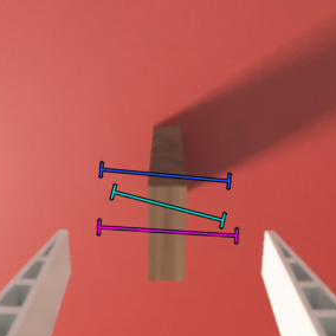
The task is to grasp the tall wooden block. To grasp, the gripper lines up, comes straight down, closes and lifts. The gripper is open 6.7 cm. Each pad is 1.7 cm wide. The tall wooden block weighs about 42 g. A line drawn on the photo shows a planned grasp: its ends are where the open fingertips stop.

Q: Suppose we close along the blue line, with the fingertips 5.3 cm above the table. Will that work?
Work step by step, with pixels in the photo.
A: Open fingertips: [101, 169] and [229, 181]
Way in: clear.
The fingers overlap it by 2.3 cm from their tips.
Width at the pads: 1.9 cm
Once gripped, the pads press on it head-on.
Weight: about 42 g
Center of mass: [166, 191], 2.0 cm horizontally from the middle of where it's gripped
The pads can hold that.
Answer: Yes.
